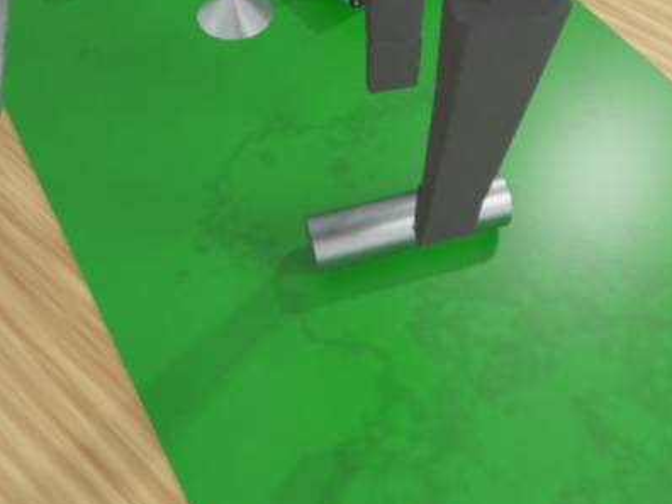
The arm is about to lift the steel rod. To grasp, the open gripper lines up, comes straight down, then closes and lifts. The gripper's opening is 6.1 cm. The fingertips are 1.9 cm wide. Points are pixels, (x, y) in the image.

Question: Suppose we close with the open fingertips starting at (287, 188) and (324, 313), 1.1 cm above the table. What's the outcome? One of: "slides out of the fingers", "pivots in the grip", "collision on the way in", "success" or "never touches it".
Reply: success
